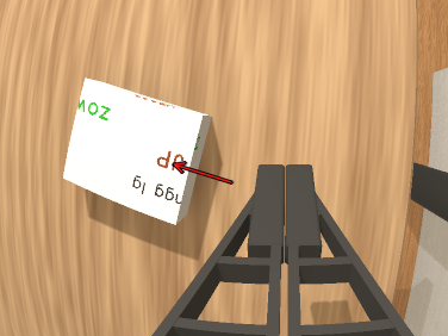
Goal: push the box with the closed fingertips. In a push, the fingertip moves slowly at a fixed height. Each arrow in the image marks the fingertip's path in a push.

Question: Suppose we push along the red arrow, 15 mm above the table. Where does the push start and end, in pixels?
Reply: From (231, 182) to (174, 164)

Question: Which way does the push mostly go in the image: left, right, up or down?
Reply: left

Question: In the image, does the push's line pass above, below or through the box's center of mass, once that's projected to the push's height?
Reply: Through it

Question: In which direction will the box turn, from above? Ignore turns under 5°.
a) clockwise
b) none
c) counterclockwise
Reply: b
